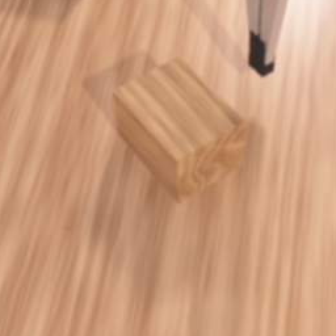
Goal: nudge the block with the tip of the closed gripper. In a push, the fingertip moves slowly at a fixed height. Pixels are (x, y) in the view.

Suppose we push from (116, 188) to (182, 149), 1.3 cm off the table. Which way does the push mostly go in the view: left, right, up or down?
right

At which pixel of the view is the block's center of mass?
(179, 128)

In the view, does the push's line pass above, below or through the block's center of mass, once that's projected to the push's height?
Below it

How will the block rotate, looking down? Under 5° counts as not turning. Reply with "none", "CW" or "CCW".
CCW
